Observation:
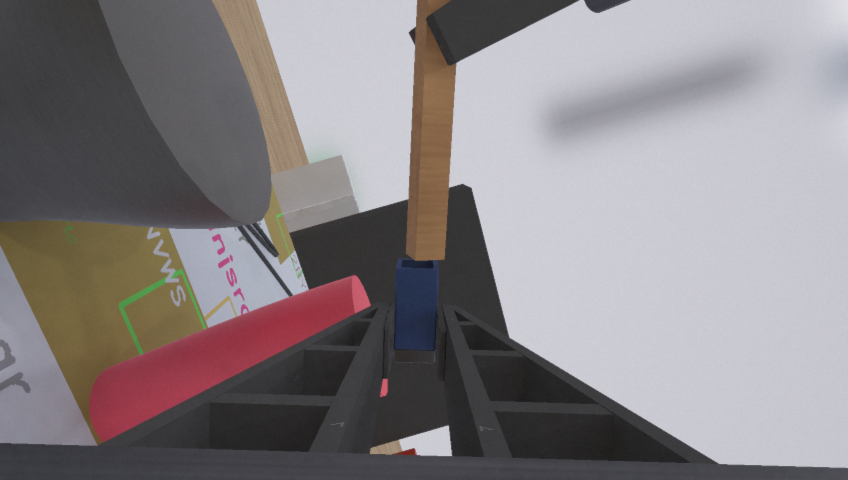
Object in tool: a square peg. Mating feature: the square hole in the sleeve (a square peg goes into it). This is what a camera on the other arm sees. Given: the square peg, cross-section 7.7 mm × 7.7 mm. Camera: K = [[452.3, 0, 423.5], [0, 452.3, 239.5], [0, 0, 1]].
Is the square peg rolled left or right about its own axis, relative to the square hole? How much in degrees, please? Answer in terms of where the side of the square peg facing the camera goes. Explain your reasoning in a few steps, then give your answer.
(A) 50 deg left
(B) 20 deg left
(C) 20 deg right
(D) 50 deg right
Across its tip, its midline runs from (410, 257) to (438, 256)
Matched to the square hole, that would run from (409, 255) to (439, 257)
So it's rolled about 20° right
Answer: C

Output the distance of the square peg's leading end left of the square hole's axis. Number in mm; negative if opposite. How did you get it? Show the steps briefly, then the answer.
Tip at (424, 256), square hole at (417, 263)
Gap along the axis ≈ 2.4 mm
Pushed straight in, it lands at (424, 265)
Its miss has a component of 6.9 px right
Scale that way ≈ 3.9 px/mm
Offset = 6.9 / 3.9 = 1.8 mm
Answer: -1.8

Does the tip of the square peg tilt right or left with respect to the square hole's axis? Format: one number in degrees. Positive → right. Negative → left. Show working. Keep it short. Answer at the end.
Tip at (424, 256)
30 mm back along its center line: (431, 135)
If it were straight, that would be at (429, 135)
The difference has a component of 1.7 px right
At about 4.15 px/mm, that's 1.7 / 4.15 = 0.4 mm
Its rear end leans asin(0.4 / 30) = 1° that way, so its tip points left
Answer: -1

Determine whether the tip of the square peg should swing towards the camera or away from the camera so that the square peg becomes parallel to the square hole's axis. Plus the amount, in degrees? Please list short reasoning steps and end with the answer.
If it were straight, the square peg would be seen about 77° from end-on
It's seen about 77° from end-on
Its rear end leans 77 - 77 = 0°
Answer: 0 deg

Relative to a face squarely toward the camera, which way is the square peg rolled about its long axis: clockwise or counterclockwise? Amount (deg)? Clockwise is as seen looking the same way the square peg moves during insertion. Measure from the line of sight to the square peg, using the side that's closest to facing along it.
21 deg counterclockwise
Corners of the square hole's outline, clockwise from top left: (402, 259), (432, 260), (433, 268), (401, 267)
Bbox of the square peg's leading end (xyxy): [405, 252, 444, 260]
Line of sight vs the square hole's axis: 76 deg
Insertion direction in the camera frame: [-0.04, 0.98, 0.19]
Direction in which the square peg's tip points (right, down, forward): [-0.05, 0.98, 0.19]
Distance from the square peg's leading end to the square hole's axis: 2.3 mm
